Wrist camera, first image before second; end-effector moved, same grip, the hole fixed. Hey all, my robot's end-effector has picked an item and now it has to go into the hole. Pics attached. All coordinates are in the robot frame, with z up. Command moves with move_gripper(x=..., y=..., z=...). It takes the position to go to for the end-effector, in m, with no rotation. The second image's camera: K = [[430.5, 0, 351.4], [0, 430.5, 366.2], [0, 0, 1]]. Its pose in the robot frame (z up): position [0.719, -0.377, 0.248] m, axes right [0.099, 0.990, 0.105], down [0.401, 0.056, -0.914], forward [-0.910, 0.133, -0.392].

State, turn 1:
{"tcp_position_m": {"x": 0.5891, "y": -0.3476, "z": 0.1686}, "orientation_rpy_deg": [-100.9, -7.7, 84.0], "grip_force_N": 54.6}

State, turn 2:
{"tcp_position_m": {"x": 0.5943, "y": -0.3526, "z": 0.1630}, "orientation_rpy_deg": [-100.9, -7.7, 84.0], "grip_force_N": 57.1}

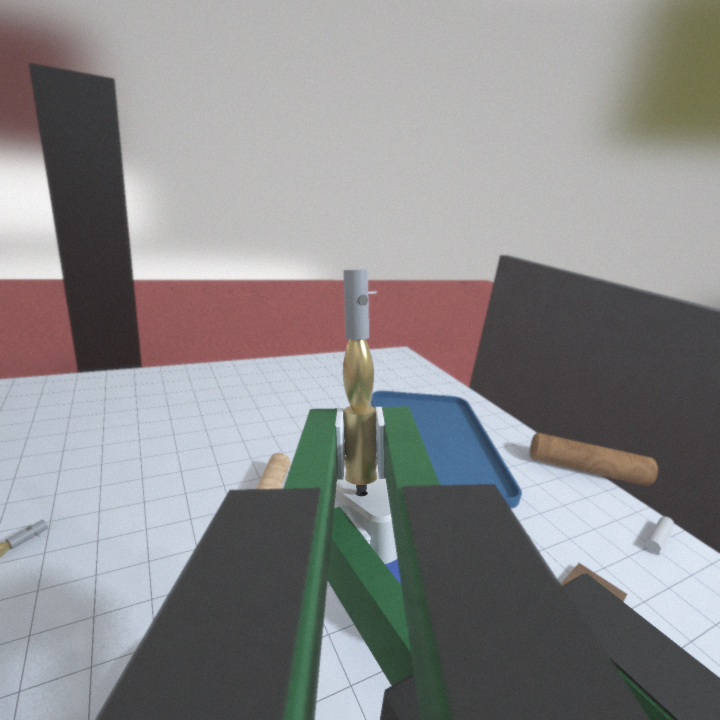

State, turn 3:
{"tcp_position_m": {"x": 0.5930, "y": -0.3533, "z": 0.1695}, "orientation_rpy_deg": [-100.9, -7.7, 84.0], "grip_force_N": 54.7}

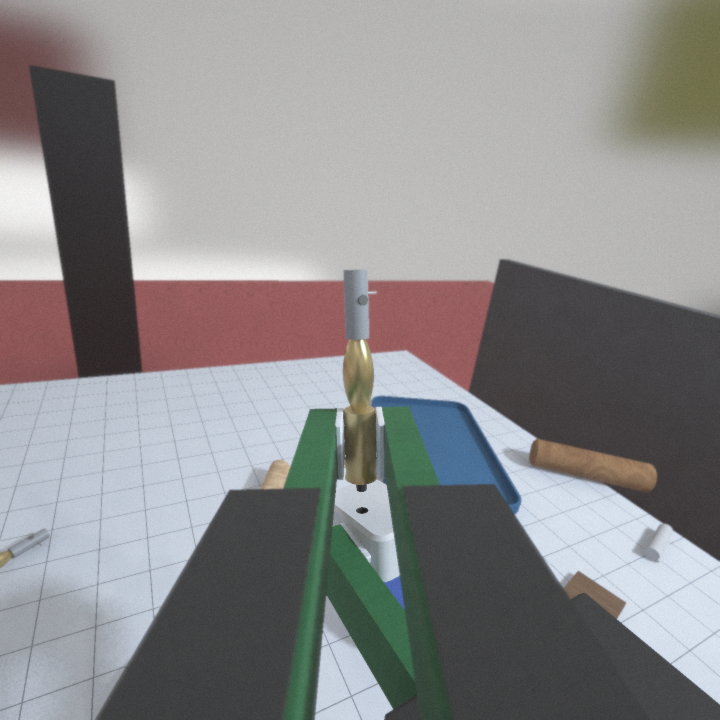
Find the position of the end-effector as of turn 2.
{"x": 0.5943, "y": -0.3526, "z": 0.1630}
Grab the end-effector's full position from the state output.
{"x": 0.5930, "y": -0.3533, "z": 0.1695}
